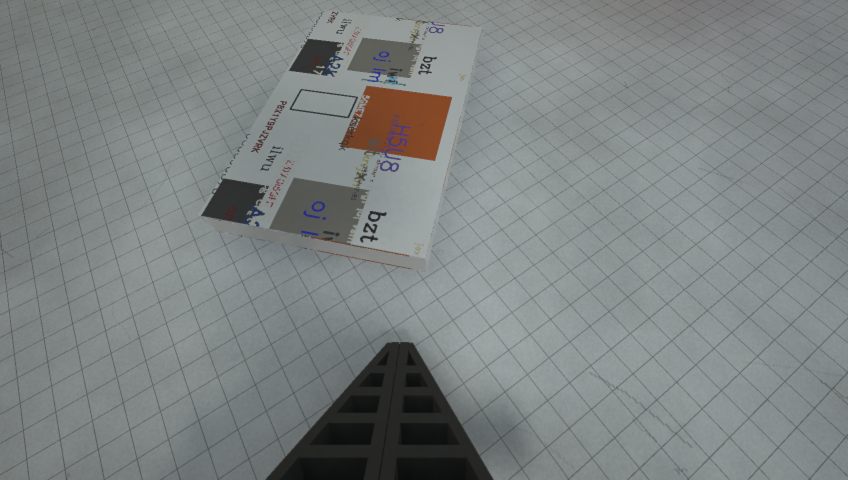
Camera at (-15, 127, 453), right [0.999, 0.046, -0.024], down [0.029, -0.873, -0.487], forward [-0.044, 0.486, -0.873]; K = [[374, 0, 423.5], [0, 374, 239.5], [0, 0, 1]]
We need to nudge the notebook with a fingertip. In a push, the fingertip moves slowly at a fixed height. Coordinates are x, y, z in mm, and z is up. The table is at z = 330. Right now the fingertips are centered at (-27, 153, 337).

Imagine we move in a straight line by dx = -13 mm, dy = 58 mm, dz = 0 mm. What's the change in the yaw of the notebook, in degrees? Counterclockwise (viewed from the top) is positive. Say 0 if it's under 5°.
0

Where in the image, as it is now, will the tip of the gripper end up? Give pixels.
(377, 195)

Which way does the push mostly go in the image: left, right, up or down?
up

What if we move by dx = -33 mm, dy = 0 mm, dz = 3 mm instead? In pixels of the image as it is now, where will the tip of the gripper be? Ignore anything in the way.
(292, 345)
